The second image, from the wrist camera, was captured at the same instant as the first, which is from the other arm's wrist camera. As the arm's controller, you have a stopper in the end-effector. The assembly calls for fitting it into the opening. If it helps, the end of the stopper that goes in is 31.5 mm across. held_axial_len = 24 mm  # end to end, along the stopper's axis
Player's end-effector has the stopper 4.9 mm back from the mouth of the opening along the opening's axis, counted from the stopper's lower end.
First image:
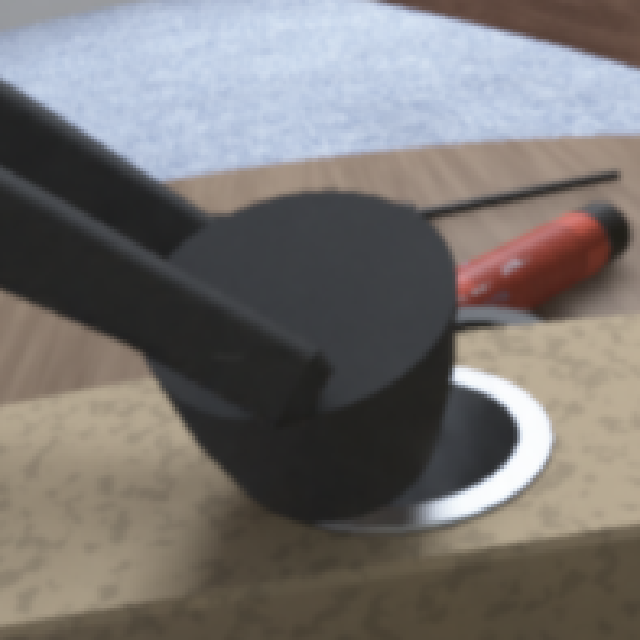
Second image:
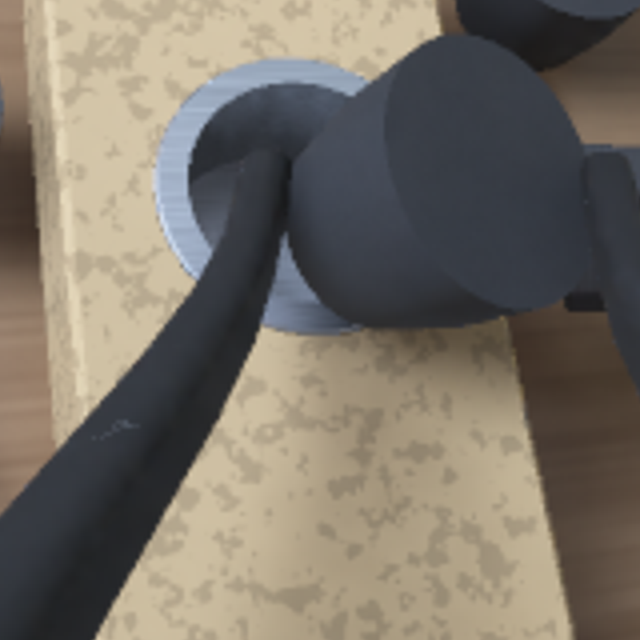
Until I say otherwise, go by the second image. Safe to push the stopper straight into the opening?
Not yet. Tilt the stopper's rear end 22° left, pivoting on its bottom. Shift the stopper 6.6 mm left and 7.2 mm up in the image. Then push it straight in.
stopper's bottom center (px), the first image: (332, 432)
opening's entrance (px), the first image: (397, 435)
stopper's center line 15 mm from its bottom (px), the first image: (310, 351)
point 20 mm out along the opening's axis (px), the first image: (385, 294)
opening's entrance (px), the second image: (308, 188)
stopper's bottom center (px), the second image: (366, 230)
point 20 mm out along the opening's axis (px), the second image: (350, 118)
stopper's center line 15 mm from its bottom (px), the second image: (443, 194)
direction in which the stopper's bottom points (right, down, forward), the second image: [-0.64, 0.31, 0.70]
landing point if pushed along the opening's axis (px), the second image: (355, 245)
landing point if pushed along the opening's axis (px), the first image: (337, 466)
